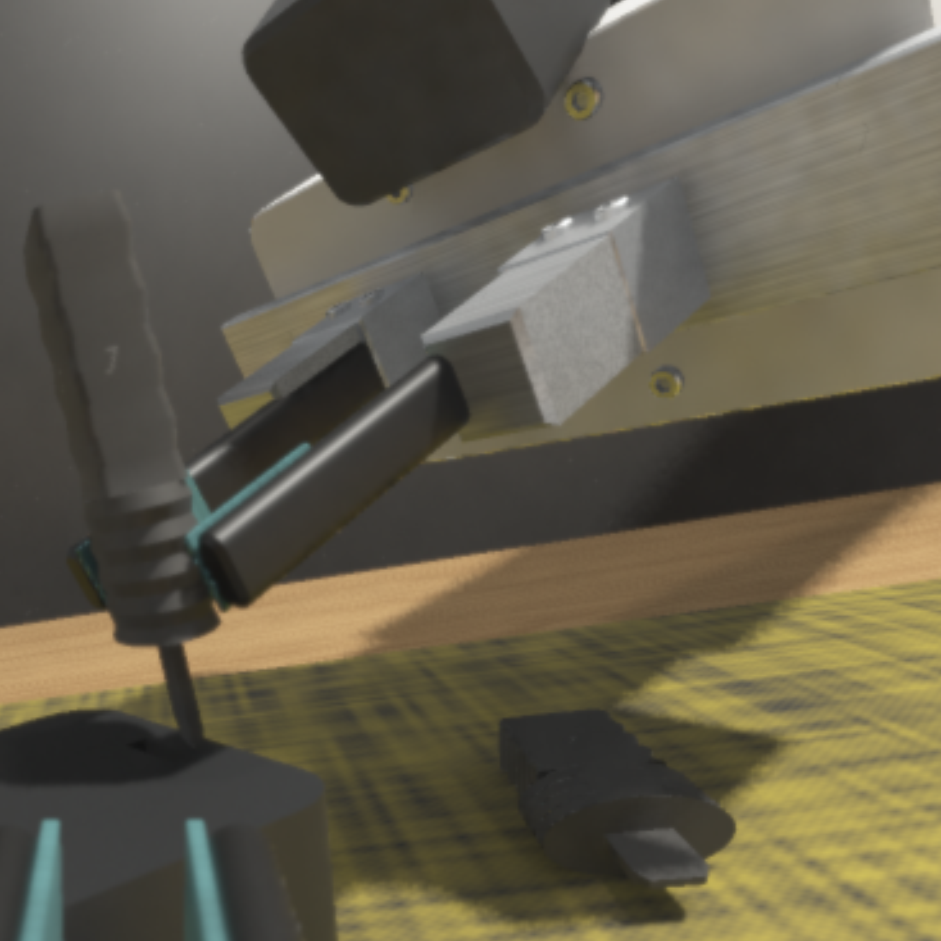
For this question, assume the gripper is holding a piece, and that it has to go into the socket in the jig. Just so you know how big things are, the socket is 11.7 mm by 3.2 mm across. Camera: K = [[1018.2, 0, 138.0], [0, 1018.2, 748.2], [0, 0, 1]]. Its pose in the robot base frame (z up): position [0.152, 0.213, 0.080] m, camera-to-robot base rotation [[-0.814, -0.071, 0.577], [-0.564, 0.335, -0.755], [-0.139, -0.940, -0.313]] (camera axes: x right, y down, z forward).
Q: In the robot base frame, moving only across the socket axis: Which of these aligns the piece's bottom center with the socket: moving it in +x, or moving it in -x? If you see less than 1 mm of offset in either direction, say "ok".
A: +x
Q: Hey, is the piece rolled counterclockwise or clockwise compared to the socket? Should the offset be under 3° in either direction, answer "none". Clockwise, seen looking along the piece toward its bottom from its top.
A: clockwise
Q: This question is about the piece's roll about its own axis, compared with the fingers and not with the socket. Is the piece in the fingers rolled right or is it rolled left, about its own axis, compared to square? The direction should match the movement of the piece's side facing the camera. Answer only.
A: left
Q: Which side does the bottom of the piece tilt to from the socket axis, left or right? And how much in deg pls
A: 6° right
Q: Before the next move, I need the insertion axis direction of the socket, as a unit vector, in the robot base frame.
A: [0.00, 0.00, -1.00]
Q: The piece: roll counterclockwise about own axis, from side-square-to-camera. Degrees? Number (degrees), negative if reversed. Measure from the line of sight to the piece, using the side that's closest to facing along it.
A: +9
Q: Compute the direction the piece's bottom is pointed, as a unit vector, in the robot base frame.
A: [-0.11, -0.02, -0.99]
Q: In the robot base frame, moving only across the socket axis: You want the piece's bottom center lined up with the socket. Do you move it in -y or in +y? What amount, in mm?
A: 1.9 mm +y
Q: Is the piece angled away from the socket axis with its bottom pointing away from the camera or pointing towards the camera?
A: towards
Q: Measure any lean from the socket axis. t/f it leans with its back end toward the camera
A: false
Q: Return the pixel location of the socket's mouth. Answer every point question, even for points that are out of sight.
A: (158, 750)
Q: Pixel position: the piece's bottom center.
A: (192, 742)
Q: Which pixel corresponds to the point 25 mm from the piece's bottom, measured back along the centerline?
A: (148, 557)
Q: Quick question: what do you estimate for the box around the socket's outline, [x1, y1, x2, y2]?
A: [125, 738, 192, 762]
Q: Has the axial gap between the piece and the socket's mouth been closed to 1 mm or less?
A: yes
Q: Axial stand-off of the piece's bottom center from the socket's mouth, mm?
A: 0.8 mm
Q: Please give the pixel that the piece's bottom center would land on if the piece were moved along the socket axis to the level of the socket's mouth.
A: (193, 747)
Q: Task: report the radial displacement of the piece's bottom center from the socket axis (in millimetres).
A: 4.9
